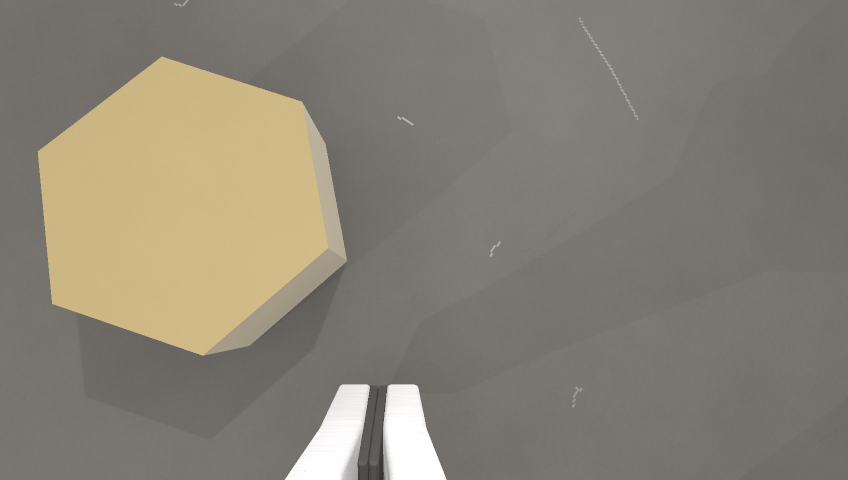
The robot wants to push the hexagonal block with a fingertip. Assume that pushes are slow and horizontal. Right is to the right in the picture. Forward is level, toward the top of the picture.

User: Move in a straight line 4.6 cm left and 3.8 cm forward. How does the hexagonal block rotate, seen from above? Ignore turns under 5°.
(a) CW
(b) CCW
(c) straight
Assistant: a

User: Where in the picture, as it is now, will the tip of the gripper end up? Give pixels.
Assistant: [211, 262]
